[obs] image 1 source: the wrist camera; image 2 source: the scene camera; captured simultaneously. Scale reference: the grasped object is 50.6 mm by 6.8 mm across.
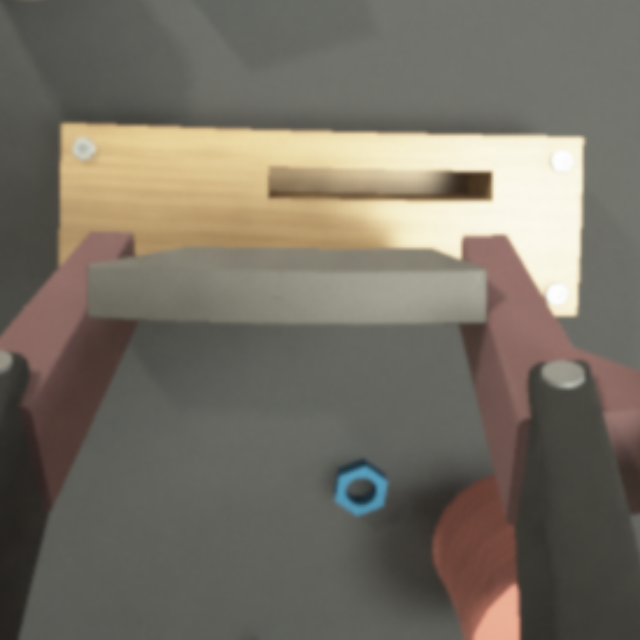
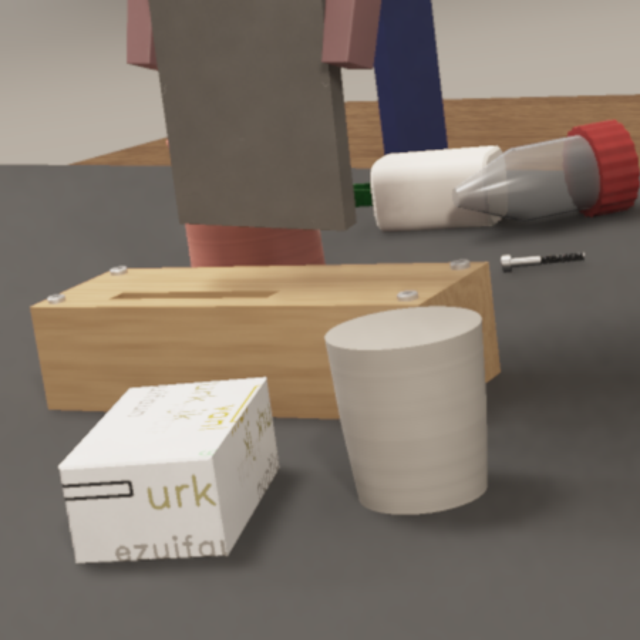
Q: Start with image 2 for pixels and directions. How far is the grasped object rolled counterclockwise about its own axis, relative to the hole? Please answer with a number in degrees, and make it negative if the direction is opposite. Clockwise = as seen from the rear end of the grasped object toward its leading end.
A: 1.3

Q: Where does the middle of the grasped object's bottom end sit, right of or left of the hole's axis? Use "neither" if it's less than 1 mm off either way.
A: right

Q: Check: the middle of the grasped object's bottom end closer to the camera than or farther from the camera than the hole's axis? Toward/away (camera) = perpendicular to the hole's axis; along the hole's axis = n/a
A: farther

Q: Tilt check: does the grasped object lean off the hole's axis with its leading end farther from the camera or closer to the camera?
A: farther

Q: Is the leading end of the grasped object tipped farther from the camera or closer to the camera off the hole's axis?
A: farther
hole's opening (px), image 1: [382, 184]
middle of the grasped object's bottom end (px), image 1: [309, 264]
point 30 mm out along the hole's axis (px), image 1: [400, 193]
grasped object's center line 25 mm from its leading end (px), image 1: [302, 273]
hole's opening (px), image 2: [192, 295]
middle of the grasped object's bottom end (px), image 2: [266, 223]
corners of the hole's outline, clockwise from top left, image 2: [108, 299], [122, 292], [280, 290], [267, 297]
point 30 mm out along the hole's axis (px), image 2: [175, 185]
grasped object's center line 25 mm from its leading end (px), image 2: [255, 133]
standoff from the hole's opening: 15.4 mm
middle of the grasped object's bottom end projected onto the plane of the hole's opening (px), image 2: [274, 279]
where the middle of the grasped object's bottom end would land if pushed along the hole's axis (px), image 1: [307, 254]

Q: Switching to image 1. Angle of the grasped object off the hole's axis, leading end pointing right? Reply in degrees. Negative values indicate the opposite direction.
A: 4.3

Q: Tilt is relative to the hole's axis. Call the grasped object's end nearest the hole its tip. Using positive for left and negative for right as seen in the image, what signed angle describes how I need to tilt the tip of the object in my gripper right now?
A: 4.3°

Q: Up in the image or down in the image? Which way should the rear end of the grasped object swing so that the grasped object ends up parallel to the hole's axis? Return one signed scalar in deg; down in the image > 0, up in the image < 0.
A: 5.0

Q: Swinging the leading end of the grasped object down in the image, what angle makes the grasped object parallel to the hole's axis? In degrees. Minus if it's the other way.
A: -5.0
